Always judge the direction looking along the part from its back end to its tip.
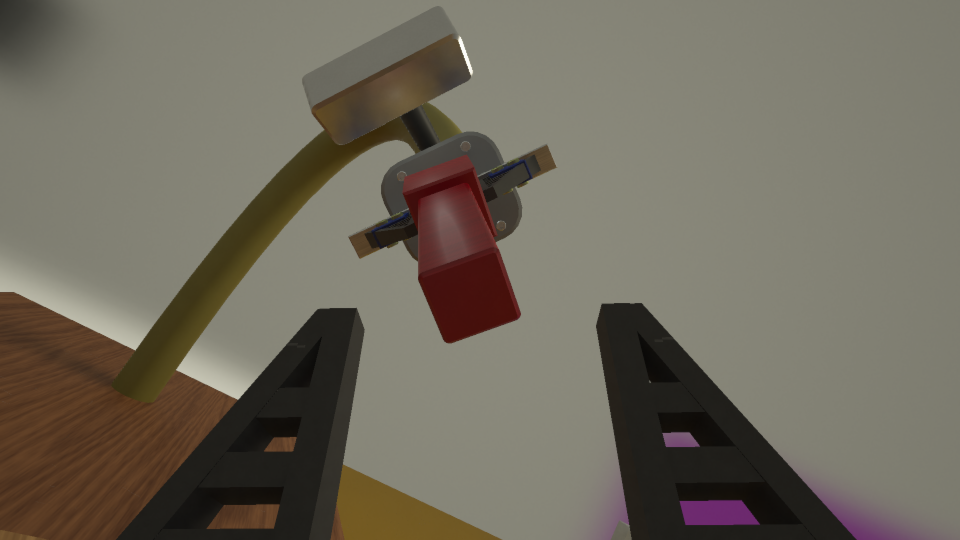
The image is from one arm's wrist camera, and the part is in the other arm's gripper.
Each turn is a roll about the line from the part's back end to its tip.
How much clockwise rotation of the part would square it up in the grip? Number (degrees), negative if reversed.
5.2
